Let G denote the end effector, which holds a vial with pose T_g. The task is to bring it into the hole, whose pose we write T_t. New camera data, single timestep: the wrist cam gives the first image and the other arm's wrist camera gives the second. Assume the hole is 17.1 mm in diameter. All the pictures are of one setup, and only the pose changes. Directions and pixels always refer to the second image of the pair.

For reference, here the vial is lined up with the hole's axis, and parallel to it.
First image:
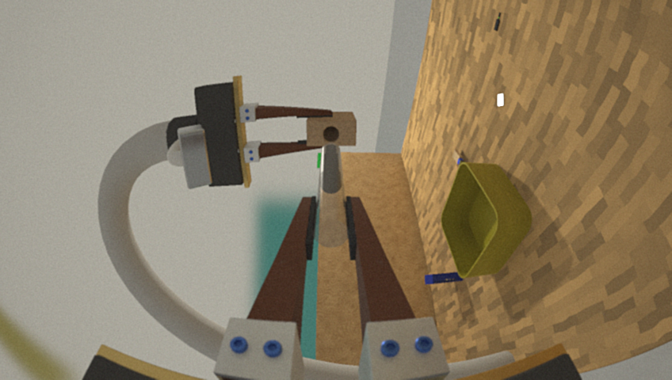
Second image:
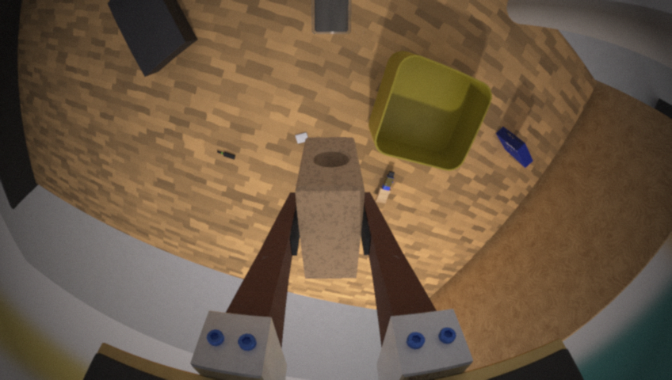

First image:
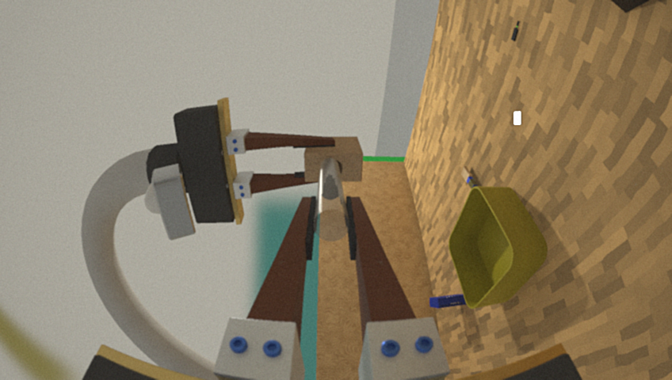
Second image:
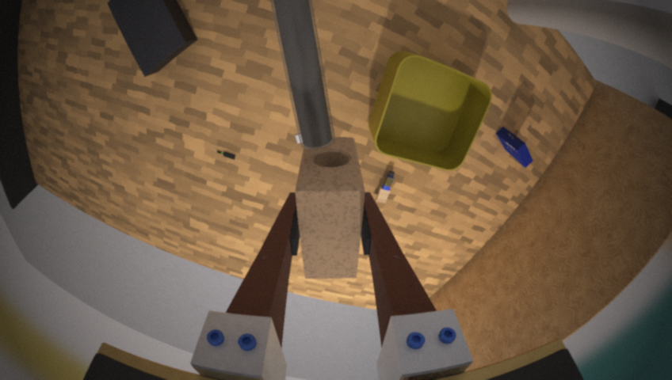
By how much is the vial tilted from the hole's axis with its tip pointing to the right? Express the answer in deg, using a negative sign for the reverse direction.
9

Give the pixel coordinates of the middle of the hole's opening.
(331,157)

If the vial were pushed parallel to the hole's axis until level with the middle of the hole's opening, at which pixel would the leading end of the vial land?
(318,160)

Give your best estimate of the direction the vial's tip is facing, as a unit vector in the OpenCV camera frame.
[0.15, 0.83, 0.54]

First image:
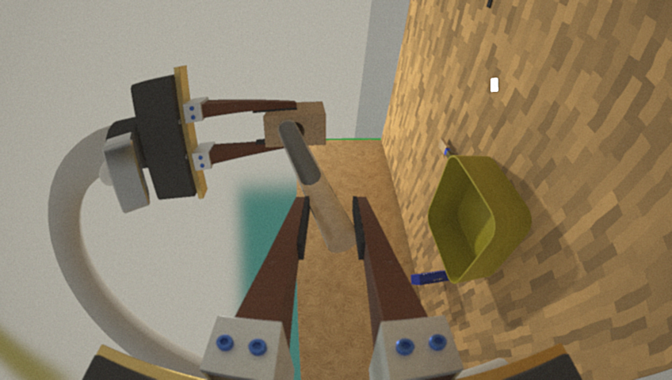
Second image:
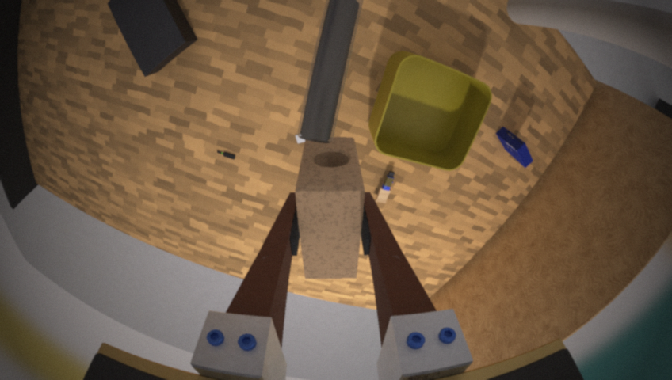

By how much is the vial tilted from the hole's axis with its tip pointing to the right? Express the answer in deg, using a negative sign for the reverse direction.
-12

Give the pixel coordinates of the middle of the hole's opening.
(331,157)

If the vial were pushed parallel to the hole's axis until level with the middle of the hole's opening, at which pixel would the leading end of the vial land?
(315,162)

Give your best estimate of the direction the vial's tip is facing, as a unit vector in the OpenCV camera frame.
[-0.20, 0.94, 0.28]

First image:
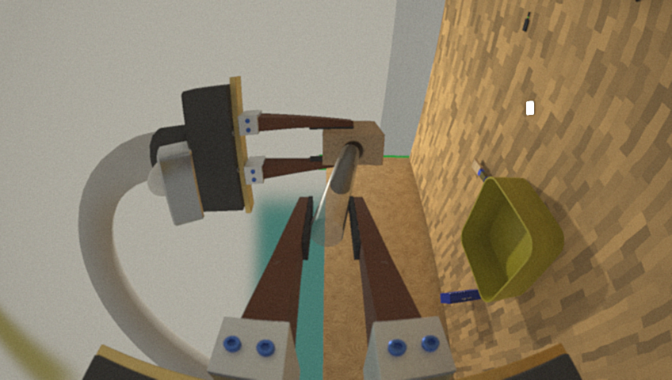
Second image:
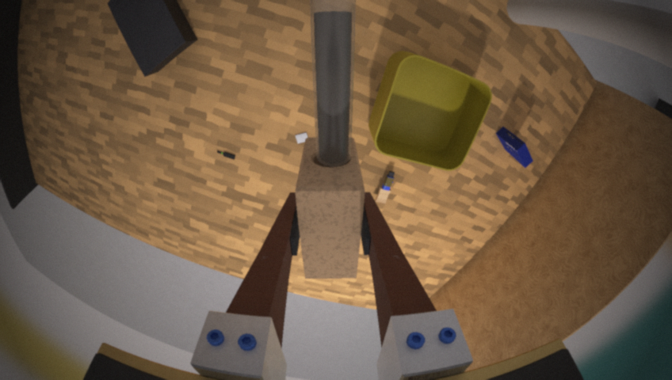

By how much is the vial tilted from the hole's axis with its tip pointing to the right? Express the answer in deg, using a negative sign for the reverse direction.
1

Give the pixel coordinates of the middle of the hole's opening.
(331,157)

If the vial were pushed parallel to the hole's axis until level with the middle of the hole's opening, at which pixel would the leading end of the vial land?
(333,159)

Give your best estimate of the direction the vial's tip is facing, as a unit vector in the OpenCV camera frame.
[0.00, 0.73, 0.68]

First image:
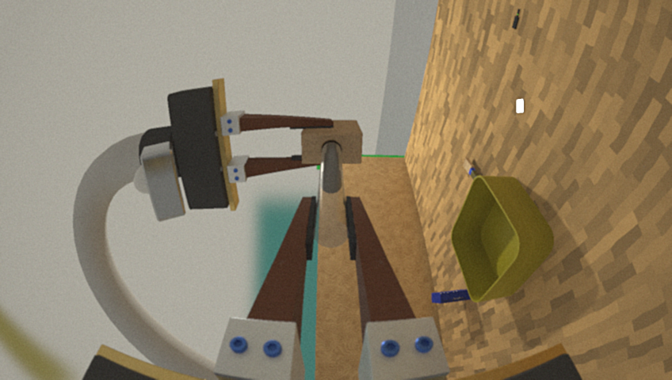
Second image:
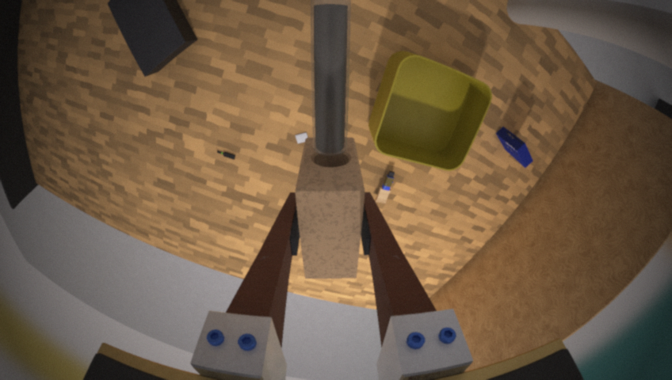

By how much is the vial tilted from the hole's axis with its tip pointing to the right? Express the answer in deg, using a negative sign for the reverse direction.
0

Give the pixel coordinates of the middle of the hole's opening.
(331,157)

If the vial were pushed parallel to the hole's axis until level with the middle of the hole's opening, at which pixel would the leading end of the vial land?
(330,157)

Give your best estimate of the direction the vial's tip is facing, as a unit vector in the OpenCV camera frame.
[-0.01, 0.83, 0.56]

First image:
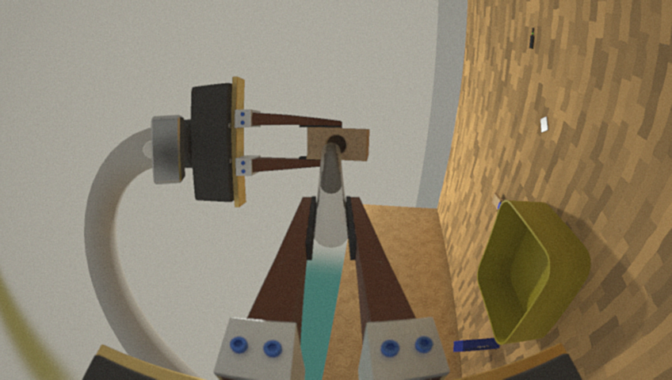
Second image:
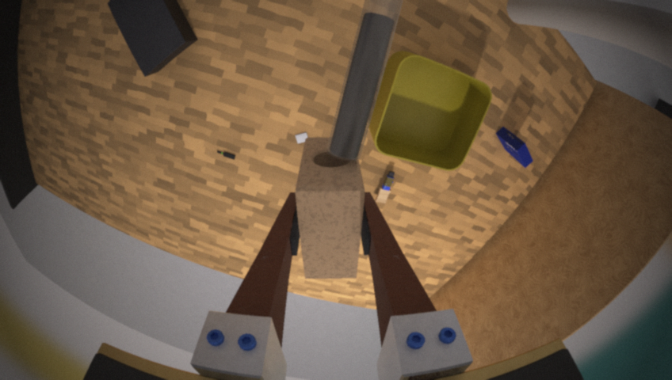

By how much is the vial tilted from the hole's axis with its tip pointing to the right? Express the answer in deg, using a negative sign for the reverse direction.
-13

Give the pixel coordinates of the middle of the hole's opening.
(331,157)

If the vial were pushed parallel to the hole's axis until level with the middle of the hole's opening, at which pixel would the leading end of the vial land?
(342,161)

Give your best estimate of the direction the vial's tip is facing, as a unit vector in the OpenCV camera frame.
[-0.24, 0.89, 0.39]
